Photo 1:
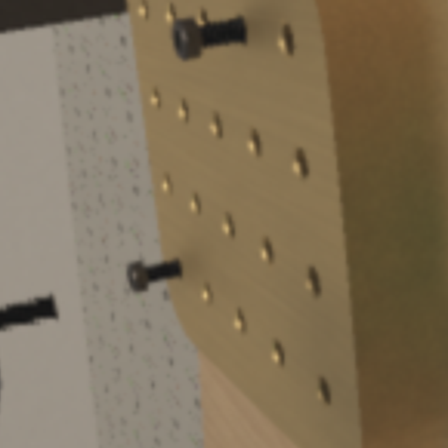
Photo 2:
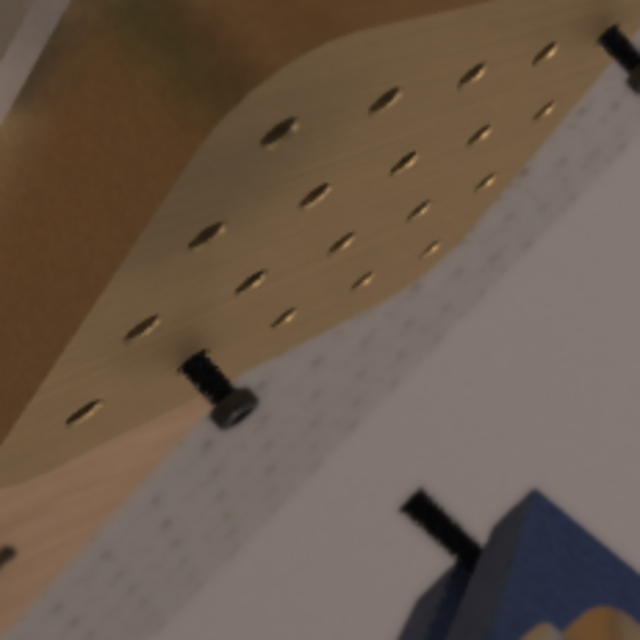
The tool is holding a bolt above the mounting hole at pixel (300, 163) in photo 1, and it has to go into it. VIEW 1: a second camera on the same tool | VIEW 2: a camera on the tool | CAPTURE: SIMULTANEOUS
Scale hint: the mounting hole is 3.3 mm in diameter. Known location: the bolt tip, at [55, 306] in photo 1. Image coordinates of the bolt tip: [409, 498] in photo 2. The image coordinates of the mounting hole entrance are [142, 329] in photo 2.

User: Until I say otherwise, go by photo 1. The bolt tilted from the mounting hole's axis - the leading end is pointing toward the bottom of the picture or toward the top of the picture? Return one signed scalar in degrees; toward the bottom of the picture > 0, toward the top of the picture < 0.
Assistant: -1.6
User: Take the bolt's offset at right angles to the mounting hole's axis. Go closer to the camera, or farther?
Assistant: Closer.
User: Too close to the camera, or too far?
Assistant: Too far.
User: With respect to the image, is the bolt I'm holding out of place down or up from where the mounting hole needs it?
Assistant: down
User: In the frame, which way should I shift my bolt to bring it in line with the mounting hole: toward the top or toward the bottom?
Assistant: top
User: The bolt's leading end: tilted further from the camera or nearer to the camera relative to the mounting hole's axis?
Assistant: Nearer
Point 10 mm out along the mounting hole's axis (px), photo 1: [208, 182]
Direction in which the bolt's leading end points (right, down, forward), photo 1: [0.96, -0.20, 0.18]
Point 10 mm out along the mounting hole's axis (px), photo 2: [219, 415]
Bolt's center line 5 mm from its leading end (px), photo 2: [454, 539]
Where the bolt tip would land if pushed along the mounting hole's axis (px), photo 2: [195, 259]
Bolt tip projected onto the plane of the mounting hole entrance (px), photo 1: [307, 250]
